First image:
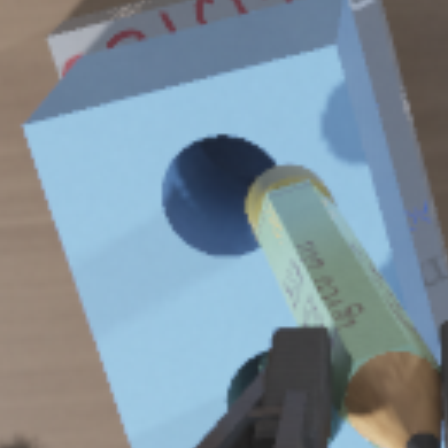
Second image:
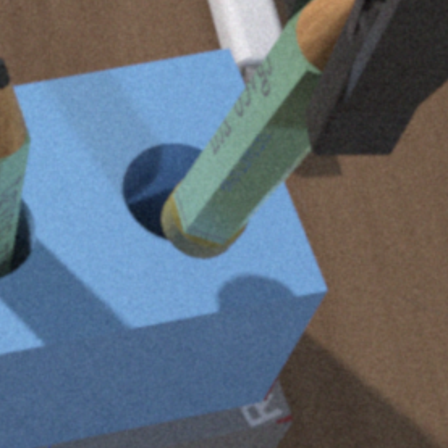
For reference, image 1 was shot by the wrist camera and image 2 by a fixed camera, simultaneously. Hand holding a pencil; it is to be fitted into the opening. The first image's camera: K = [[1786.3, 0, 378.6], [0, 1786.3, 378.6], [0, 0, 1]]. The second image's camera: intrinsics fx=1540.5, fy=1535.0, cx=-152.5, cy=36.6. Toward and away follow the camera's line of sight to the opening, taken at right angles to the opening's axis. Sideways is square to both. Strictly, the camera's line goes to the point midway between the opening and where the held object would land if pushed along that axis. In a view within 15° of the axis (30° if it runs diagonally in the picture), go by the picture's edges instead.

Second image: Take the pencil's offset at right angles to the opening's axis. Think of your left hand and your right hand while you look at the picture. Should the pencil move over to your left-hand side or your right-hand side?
It should move over to the left-hand side.
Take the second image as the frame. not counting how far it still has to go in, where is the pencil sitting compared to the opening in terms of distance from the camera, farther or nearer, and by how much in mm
nearer, 7.7 mm
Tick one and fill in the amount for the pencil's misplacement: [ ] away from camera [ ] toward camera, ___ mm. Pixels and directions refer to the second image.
Toward camera, 7.7 mm
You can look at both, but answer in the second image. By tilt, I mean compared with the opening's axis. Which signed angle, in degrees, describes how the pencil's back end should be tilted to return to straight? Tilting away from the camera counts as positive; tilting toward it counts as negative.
+10°
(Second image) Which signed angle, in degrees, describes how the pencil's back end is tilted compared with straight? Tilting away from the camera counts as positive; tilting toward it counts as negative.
-10°
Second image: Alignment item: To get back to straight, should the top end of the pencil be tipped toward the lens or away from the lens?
The top end should be tipped 10° away from the lens.
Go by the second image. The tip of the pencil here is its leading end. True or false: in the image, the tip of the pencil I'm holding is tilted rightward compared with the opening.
False
